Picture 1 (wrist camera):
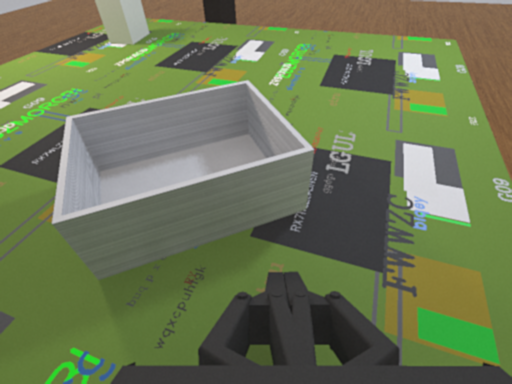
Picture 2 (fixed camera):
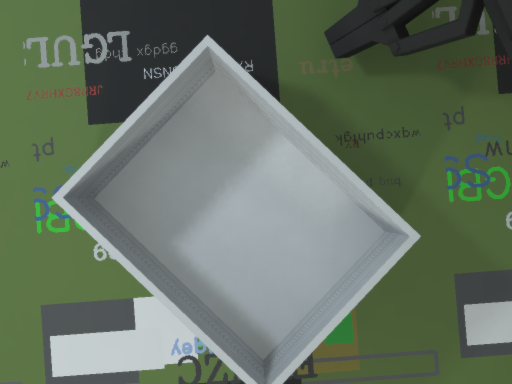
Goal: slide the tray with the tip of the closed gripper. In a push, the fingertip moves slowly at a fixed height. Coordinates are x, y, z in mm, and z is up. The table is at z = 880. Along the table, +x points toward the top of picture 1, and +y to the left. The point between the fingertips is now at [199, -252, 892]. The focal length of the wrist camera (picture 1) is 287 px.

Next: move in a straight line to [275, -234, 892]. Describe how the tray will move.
It slides, and turns counterclockwise by about 15° (seen from above).

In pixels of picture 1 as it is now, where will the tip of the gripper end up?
[252, 192]

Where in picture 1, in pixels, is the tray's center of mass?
[188, 170]

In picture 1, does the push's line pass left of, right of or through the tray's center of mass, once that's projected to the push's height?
Right of it

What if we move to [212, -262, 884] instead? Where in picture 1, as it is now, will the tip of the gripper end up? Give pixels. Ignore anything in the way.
[296, 274]

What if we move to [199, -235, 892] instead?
[251, 287]
